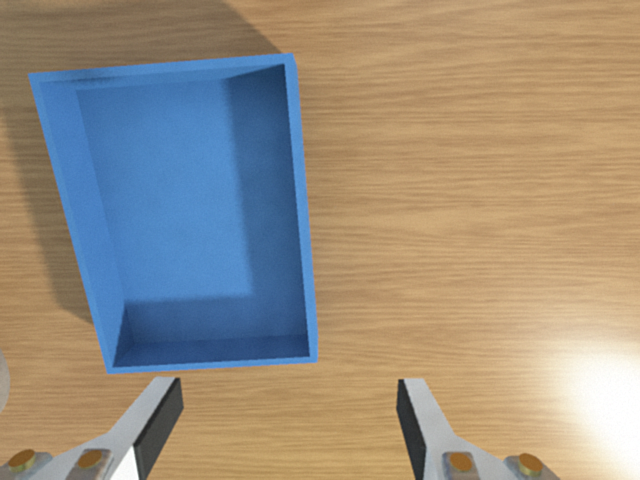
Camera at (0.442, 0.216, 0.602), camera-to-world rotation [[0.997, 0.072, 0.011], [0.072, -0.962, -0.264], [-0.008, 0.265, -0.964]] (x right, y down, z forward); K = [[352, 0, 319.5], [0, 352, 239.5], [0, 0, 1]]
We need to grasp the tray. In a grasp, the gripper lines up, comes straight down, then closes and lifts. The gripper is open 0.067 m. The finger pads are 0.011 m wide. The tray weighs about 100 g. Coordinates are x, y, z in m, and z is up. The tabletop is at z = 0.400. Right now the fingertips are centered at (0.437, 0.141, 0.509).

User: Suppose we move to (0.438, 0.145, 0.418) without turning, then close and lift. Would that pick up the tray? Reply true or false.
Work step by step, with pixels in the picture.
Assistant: Open fingertips: (247, 275) and (366, 275)
Their height above the table: 0.018 m
Way in: clear.
The fingers overlap it by 0.010 m from their tips.
Width at the pads: 0.004 m
Once gripped, the pads press on it head-on.
Weight: about 100 g
Center of mass: (201, 225), 0.066 m horizontally from the middle of where it's gripped
The pads can hold that.
Answer: true

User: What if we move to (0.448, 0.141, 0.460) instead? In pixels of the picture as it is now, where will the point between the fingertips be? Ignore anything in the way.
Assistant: (323, 320)

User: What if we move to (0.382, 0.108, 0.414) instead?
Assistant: (208, 324)

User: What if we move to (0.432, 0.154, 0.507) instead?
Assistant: (275, 351)

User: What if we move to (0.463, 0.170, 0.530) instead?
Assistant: (396, 356)
